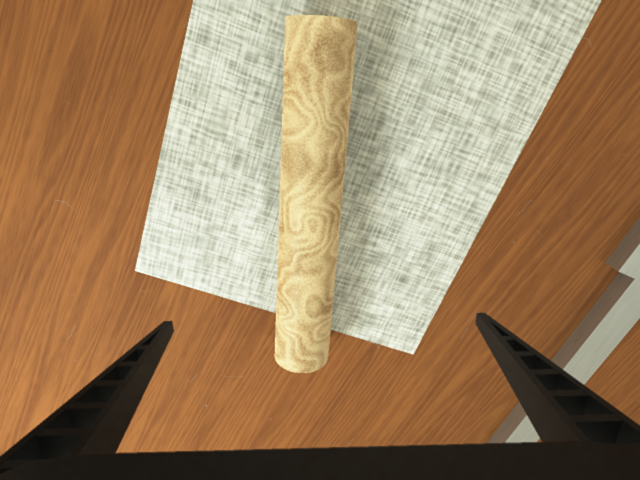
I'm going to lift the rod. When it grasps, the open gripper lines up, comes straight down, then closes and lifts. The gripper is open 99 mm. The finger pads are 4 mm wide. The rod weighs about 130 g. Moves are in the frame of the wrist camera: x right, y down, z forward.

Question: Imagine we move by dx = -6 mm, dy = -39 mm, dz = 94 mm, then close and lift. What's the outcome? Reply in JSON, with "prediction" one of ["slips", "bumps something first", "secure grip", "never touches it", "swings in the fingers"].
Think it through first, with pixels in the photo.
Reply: Open fingertips: (222, 220) and (400, 215)
Their height above the table: 33 mm
Way in: clear.
The fingers overlap it by 4 mm from their tips.
They meet a corner or a slope.
That's too steep for friction to hold.
Answer: {"prediction": "slips"}

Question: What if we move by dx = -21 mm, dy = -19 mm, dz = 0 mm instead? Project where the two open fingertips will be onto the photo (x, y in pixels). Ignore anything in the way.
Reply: (109, 268) and (412, 261)

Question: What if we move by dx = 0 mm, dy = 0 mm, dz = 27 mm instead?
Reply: (197, 311) and (449, 305)

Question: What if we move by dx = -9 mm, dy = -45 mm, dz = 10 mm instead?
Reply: (157, 190) and (440, 183)

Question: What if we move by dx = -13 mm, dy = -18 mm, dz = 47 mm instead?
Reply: (181, 262) and (406, 256)

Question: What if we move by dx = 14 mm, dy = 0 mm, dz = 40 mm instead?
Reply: (240, 306) and (473, 300)

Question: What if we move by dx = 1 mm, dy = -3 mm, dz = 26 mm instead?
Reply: (199, 304) and (453, 298)

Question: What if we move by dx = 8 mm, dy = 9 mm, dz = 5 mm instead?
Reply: (203, 349) and (494, 341)
